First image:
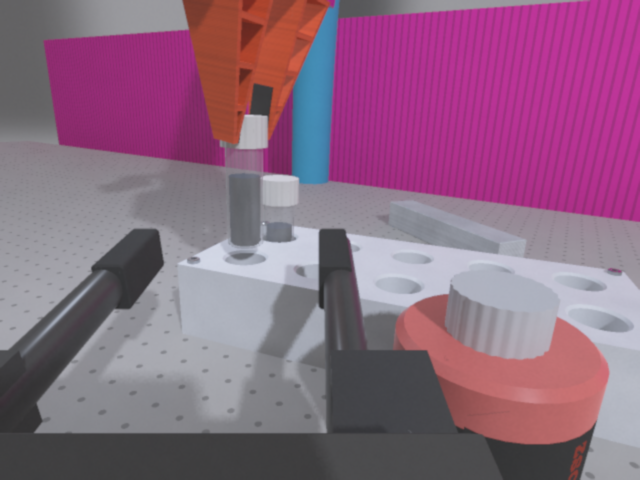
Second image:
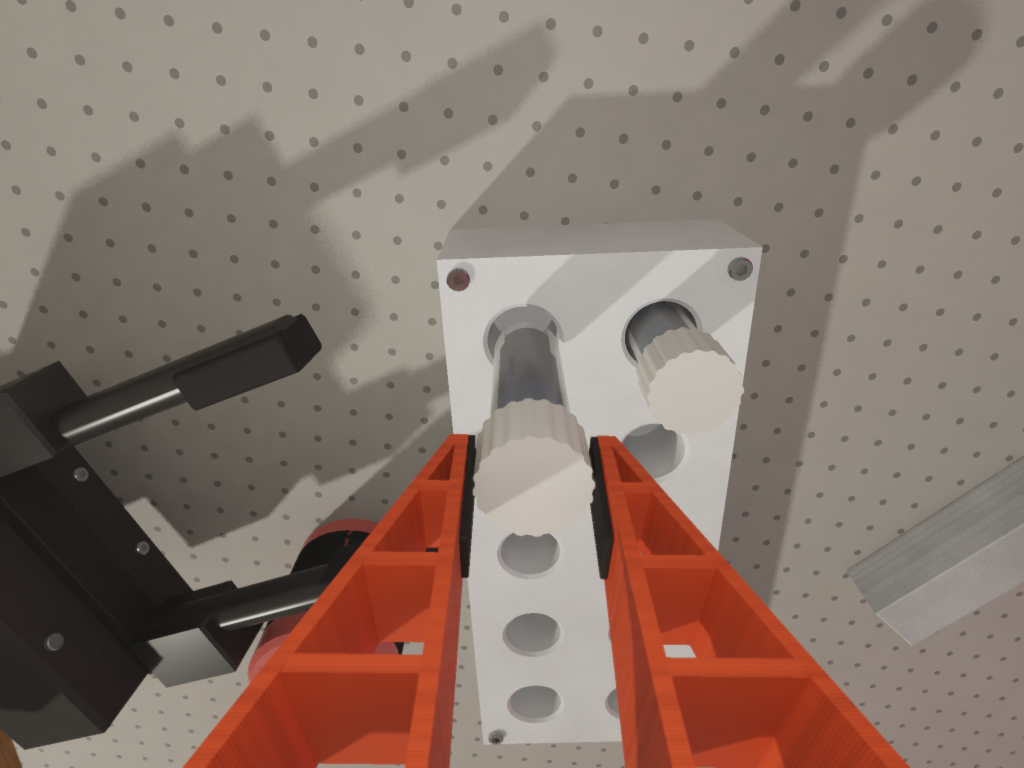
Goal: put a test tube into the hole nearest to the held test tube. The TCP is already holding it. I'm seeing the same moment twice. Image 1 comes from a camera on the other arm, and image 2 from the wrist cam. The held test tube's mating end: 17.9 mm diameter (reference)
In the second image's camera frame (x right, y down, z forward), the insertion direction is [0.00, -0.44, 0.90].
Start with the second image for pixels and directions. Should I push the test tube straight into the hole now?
Yes. It's lined up and straight, so guide it straight in.
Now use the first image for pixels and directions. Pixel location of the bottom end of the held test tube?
(245, 243)
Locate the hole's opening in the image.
(245, 257)
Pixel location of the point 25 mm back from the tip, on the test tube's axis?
(244, 195)
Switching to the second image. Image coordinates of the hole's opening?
(523, 342)
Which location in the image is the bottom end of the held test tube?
(526, 351)
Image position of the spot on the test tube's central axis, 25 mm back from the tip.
(528, 392)
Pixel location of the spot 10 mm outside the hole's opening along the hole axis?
(523, 356)
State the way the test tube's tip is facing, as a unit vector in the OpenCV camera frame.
[0.00, -0.45, 0.89]
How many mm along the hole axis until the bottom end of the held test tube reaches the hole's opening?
7.0 mm
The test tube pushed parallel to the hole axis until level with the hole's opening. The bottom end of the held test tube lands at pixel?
(526, 341)
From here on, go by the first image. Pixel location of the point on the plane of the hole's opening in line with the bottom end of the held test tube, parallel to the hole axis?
(246, 256)
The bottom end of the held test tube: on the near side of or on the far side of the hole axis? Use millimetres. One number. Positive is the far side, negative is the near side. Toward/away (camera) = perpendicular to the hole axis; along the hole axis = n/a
0.9
